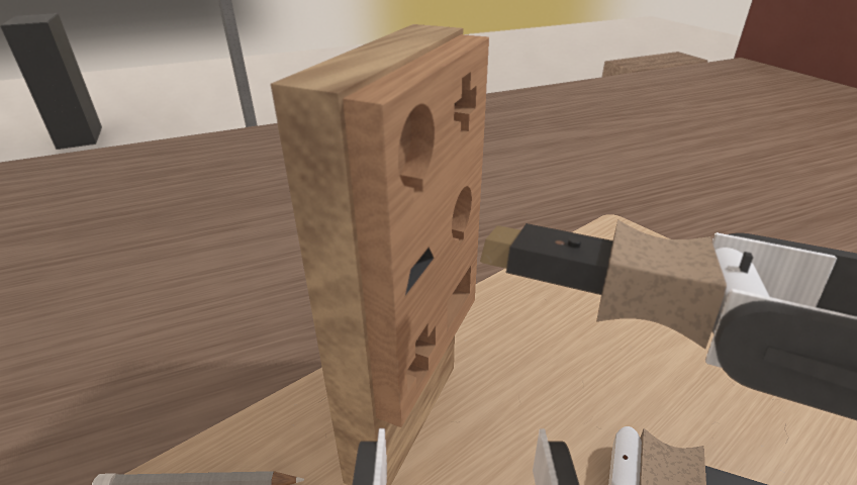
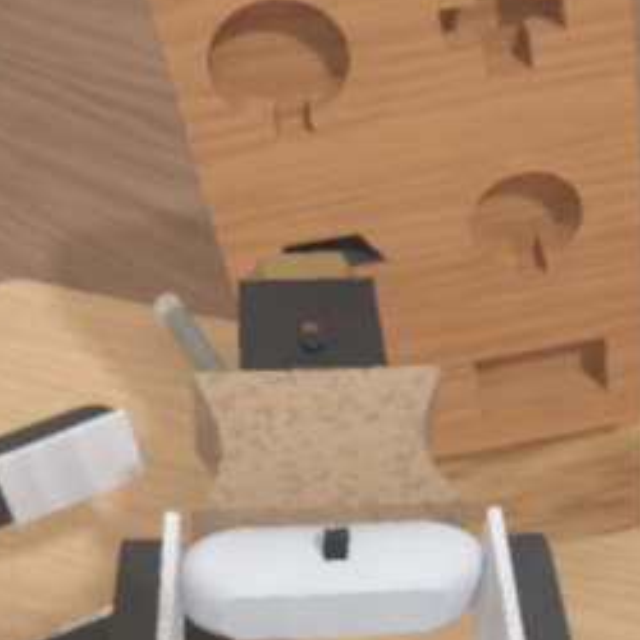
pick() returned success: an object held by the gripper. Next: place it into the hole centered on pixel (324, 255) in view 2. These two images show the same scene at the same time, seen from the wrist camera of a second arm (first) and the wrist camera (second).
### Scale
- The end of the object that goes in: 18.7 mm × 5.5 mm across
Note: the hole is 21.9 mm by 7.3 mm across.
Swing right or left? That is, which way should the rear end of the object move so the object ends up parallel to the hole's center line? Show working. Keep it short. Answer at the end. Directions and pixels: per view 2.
Tip at (301, 266)
50 mm back along its center line: (326, 518)
If it were straight, that would be at (313, 520)
The difference has a component of 13.3 px right
At about 8.14 px/mm, that's 13.3 / 8.14 = 1.6 mm
Its rear end leans asin(1.6 / 50) = 2° that way, so its tip points left
Answer: Left

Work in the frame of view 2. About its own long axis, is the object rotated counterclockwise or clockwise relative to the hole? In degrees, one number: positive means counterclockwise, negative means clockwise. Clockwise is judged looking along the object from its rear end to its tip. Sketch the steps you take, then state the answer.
Across its tip, its midline runs from (246, 267) to (357, 264)
Matched to the hole, that would run from (247, 276) to (356, 255)
So it's rolled about 12° clockwise
Answer: -12

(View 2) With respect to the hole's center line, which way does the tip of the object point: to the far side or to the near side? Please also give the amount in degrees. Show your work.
Tip at (301, 266)
50 mm back along its center line: (326, 518)
If it were straight, that would be at (313, 520)
The difference has a component of 0.8 px to the near side
At about 4.99 px/mm, that's 0.8 / 4.99 = 0.2 mm
Its rear end leans asin(0.2 / 50) = 0° that way
Answer: 0 deg

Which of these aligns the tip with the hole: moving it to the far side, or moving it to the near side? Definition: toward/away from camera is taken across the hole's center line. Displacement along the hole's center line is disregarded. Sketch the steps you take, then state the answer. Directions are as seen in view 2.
View 2: tip at (301, 266), hole at (324, 255)
View 1: tip at (490, 241), hole at (420, 267)
Let g be the gap along the axis, d the offset away from view 2's camera, and s the offset to the right in view 2
s ≈ -3.9 mm
In view 2 it looks 1.4 mm out along the axis: 0.63 g + 0.78 d + 0.01 s = 1.4
In view 1 it looks 16.9 mm out along the axis: 0.94 g + 0.18 d + 0.3 s = 16.9
Solving: g = 22.3 mm, d = -16.2 mm
Answer: Far side
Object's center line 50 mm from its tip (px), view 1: (686, 283)
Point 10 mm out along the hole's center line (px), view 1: (449, 274)
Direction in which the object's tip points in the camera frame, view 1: [-0.92, -0.21, 0.32]
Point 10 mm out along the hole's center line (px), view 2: (327, 292)
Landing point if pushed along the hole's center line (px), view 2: (297, 181)
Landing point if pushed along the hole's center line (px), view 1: (416, 224)

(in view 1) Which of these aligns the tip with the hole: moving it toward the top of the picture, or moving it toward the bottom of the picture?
Down

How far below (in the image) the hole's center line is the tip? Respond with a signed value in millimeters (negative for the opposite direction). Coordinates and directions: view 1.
-12.4
